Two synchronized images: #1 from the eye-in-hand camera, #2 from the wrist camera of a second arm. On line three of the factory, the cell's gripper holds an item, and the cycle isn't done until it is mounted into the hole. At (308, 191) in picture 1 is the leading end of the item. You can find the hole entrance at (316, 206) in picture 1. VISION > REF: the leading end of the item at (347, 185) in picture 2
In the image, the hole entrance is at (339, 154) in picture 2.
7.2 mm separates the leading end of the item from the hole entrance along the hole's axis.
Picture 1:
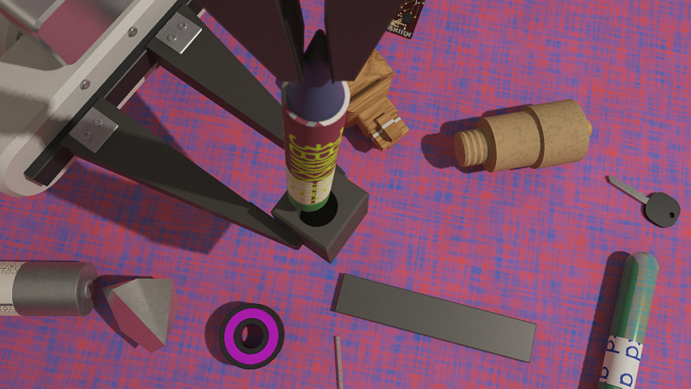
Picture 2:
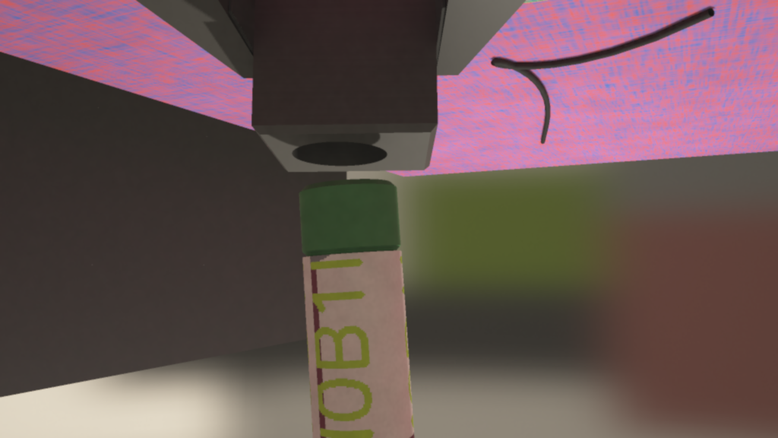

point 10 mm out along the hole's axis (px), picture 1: (315, 200)
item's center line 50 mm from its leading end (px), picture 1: (311, 152)
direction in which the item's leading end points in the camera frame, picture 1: [-0.08, 0.27, 0.96]
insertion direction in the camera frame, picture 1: [0.02, 0.27, 0.96]
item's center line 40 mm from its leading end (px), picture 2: (361, 408)
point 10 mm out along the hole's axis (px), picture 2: (339, 205)
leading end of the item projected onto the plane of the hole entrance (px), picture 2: (347, 147)
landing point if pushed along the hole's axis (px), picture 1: (309, 196)
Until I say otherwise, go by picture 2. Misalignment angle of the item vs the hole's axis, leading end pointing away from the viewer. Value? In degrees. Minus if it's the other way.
-4
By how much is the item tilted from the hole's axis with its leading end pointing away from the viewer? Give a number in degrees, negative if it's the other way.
-4
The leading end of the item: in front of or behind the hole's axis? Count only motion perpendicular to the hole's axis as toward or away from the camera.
in front
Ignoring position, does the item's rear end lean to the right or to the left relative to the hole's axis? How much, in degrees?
right, 4°
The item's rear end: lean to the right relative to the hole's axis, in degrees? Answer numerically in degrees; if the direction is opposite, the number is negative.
+4
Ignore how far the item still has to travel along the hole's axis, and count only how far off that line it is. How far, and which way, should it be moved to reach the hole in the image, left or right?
1.5 mm left
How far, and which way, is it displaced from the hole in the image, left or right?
1.5 mm right
